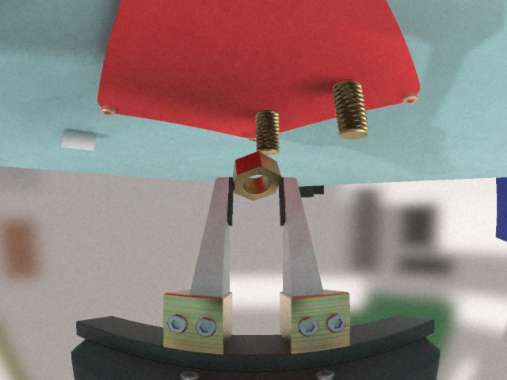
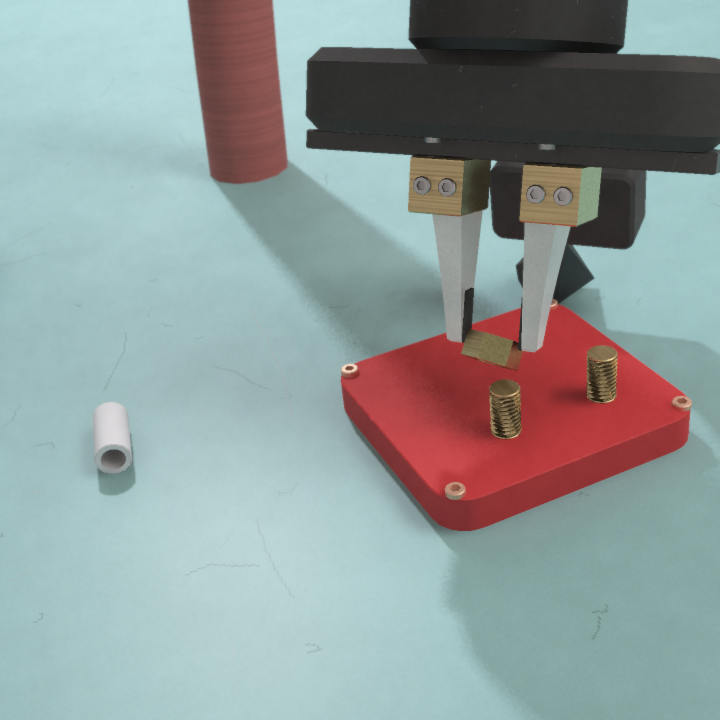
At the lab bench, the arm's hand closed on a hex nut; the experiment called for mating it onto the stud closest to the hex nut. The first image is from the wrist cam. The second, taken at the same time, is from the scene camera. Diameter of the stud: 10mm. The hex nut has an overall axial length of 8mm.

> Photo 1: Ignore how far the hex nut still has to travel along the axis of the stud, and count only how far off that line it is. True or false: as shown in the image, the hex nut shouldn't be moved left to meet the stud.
True
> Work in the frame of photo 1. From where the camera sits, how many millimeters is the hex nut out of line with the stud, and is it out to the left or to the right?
5.5 mm, to the left
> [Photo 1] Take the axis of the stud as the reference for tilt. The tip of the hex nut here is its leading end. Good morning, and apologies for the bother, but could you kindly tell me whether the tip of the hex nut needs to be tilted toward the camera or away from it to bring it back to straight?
Toward
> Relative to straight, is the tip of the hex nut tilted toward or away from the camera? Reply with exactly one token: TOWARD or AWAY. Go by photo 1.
AWAY
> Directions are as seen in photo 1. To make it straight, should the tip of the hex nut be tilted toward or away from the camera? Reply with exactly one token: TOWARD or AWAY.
TOWARD
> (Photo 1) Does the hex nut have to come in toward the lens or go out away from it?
out
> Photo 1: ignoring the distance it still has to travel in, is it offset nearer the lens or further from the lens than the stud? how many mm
nearer the lens, 2.5 mm
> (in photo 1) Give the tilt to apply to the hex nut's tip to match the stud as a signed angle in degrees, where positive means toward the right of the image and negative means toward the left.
+9°
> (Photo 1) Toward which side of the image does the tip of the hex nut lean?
Left
